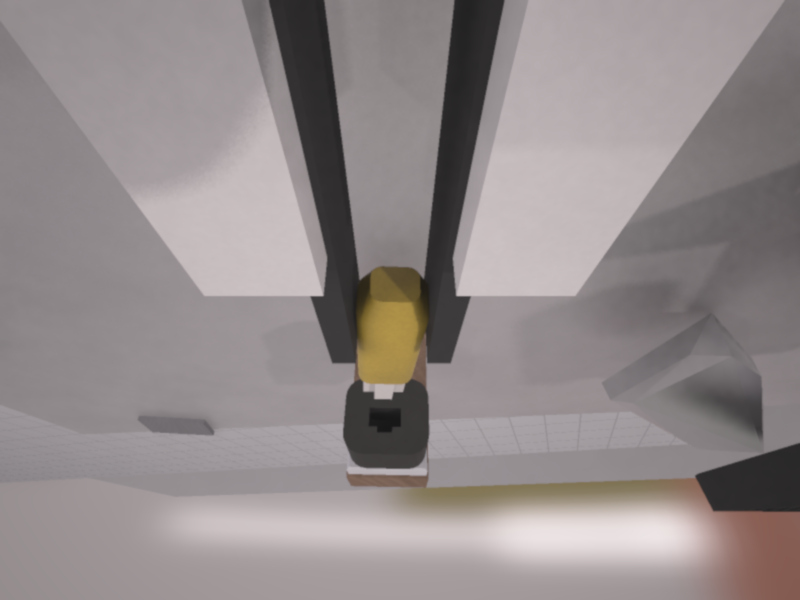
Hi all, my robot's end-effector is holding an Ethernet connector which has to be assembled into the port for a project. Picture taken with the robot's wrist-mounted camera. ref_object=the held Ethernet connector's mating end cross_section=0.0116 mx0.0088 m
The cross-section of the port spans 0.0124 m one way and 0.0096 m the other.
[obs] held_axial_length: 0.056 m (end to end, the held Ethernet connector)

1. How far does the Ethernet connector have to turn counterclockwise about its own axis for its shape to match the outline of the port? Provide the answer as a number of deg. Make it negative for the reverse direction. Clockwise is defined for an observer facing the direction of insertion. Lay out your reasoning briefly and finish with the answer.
Across its leading end, its midline runs from (363, 380) to (402, 381)
Matched to the port, that would run from (363, 380) to (402, 382)
So it's rolled about 1° counterclockwise
Answer: -1
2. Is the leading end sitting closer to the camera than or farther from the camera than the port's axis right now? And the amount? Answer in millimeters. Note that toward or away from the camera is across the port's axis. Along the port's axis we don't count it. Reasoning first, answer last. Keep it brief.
Leading end at (383, 381), port at (385, 417)
Gap along the axis ≈ 42.1 mm
Pushed straight in, it lands at (386, 424)
Its miss has a component of 7.1 px closer to the camera
Scale that way ≈ 2.57 px/mm
Offset = 7.1 / 2.57 = 2.8 mm
Answer: closer, 2.8 mm
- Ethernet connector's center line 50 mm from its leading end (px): (393, 299)
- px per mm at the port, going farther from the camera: 2.5
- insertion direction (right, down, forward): [0.01, 0.55, 0.84]
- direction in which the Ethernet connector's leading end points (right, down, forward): [-0.06, 0.48, 0.88]
